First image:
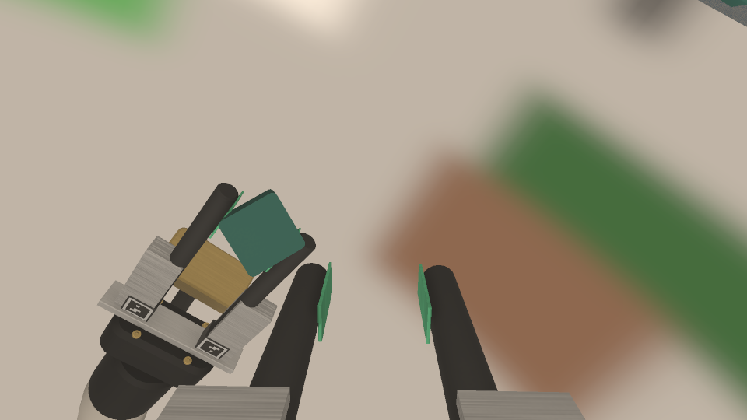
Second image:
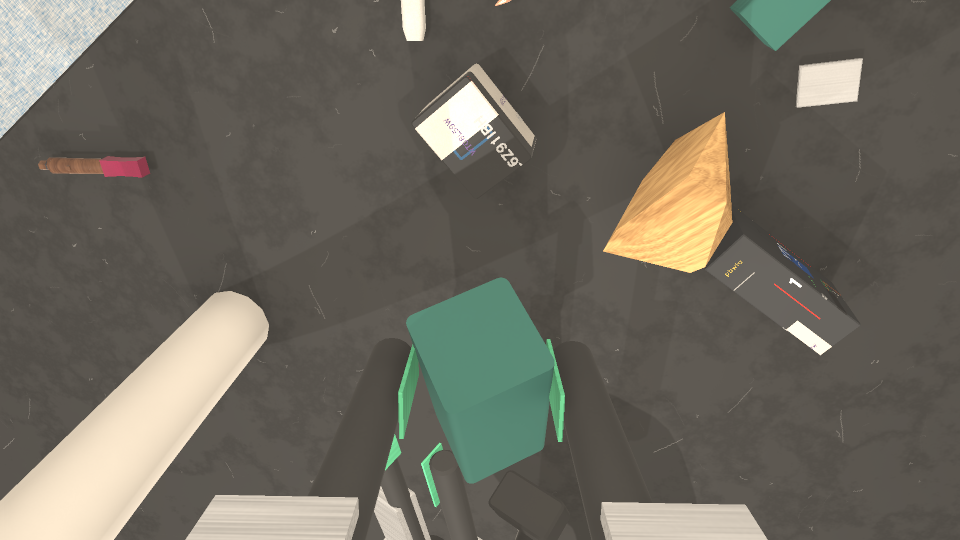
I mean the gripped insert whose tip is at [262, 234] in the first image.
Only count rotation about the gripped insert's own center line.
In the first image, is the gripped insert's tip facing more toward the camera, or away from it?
toward
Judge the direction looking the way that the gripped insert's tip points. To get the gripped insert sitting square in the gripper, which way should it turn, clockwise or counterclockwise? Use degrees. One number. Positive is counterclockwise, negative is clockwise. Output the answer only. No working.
-26
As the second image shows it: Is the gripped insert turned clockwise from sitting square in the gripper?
no
